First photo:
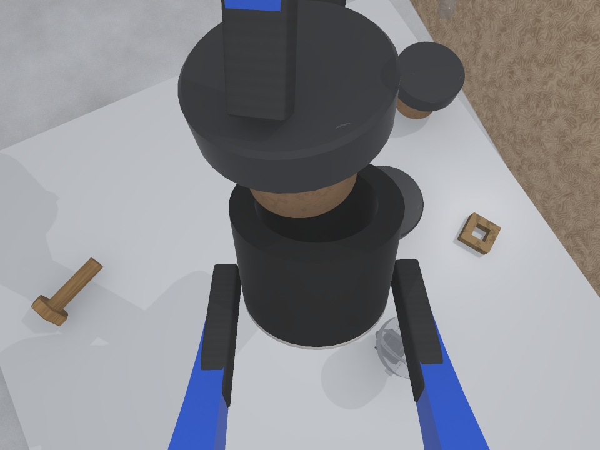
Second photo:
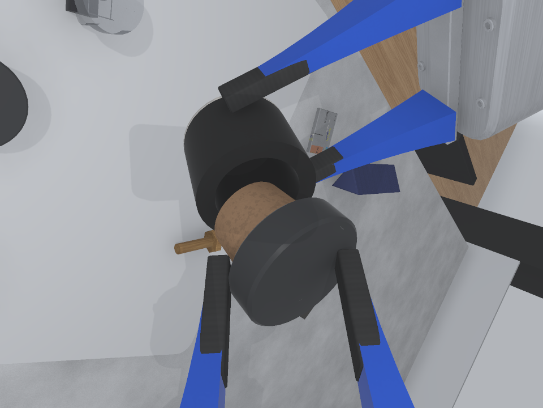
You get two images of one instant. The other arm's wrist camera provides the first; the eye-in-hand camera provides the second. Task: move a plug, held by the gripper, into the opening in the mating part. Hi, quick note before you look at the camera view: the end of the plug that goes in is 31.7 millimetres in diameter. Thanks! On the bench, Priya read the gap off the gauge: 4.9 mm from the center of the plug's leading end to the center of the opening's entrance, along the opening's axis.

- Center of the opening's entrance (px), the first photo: (316, 199)
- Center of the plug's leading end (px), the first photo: (301, 170)
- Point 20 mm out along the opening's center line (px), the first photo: (317, 132)
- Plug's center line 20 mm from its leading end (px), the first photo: (294, 117)
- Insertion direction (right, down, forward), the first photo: [0.01, 0.73, 0.68]
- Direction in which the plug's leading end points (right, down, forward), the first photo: [0.09, 0.48, 0.87]
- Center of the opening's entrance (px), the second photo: (258, 194)
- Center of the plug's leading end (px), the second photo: (249, 215)
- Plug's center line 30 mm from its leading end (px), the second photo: (299, 267)
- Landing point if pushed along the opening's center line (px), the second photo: (246, 207)
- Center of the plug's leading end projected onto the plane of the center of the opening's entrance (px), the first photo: (302, 185)
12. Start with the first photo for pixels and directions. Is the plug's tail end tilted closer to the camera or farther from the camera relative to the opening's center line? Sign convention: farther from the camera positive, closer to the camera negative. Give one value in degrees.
-18
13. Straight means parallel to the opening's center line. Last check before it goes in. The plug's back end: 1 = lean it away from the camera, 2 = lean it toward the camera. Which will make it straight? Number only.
1
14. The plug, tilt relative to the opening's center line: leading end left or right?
Right
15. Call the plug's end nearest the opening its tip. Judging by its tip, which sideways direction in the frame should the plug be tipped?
Left
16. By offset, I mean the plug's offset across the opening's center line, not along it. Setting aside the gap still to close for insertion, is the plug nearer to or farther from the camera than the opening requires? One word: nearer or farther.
farther
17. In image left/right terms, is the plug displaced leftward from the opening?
Yes
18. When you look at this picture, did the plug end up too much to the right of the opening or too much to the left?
left
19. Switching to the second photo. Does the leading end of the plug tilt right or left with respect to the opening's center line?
Left
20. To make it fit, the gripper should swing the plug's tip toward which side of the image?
Right
